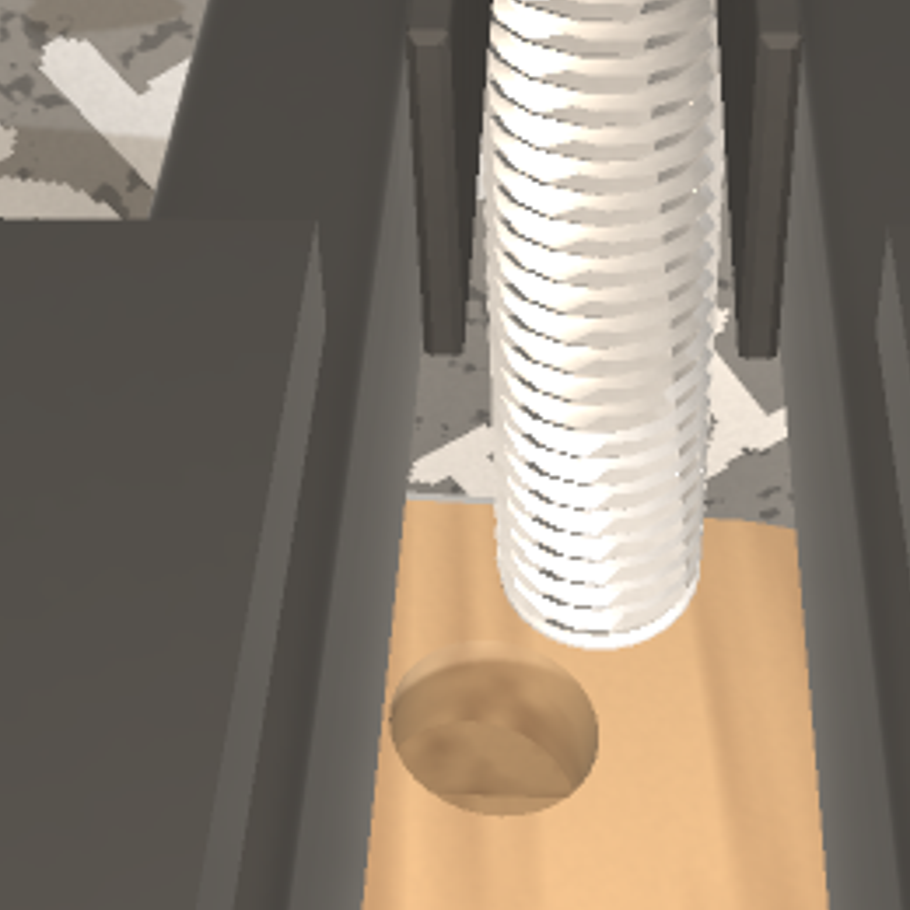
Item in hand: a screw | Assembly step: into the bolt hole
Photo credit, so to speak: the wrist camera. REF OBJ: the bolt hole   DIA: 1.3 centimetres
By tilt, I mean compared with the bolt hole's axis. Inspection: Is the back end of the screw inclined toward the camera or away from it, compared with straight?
The back end is inclined 8° toward the camera.
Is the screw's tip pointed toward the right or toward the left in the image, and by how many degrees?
Toward the right, 9°
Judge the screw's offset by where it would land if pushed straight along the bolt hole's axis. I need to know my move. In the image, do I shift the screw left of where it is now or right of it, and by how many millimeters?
Left of it, 4 mm
